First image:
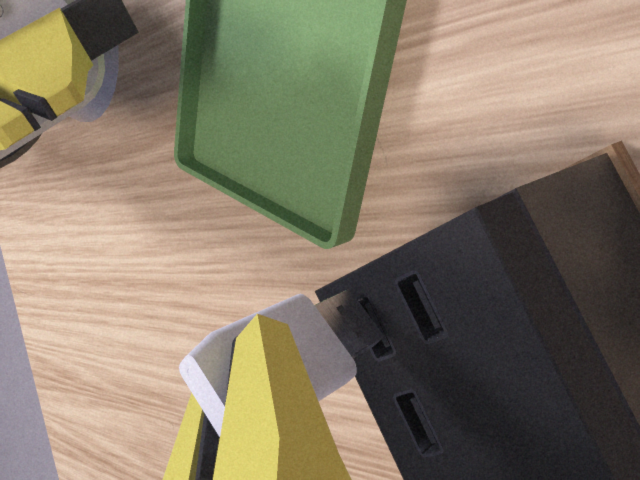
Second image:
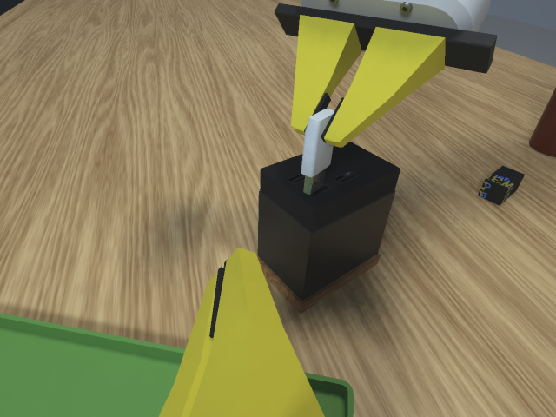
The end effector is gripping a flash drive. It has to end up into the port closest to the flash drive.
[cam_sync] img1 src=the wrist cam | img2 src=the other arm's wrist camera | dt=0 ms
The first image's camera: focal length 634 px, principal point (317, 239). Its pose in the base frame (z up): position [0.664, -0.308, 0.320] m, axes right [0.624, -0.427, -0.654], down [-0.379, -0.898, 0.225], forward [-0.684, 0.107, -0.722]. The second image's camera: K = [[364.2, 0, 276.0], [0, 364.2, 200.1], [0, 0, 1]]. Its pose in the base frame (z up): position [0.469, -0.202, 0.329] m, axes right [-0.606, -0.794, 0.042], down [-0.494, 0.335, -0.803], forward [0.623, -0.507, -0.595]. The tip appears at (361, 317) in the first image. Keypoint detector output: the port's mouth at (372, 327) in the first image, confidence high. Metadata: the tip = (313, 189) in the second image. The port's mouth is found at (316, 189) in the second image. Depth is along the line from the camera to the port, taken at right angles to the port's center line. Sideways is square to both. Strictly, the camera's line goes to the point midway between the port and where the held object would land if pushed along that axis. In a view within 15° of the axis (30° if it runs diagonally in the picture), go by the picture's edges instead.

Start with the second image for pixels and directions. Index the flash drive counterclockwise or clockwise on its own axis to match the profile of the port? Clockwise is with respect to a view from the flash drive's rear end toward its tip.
clockwise
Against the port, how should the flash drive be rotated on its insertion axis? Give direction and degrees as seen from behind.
Clockwise 15°
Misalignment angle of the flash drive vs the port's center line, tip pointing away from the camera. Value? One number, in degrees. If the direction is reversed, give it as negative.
0
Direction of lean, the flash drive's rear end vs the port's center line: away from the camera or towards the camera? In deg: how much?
0°
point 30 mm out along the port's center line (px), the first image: (267, 385)
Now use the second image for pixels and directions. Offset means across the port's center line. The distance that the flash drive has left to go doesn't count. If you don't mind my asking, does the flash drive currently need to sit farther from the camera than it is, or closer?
farther
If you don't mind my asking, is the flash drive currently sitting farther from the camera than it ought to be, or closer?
closer
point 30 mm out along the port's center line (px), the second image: (323, 136)
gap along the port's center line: 2 mm
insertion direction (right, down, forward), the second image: [-0.04, 0.80, 0.59]
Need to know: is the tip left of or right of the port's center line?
left
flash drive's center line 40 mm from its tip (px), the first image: (208, 399)
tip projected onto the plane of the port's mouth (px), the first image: (365, 315)
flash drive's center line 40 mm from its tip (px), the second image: (323, 114)
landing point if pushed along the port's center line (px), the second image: (312, 191)
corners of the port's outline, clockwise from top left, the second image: (304, 191), (322, 183), (329, 188), (311, 196)
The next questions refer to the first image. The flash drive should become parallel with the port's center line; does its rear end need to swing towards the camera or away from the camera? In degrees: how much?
0°
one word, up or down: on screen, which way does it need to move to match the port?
down
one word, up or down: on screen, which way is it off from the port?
up
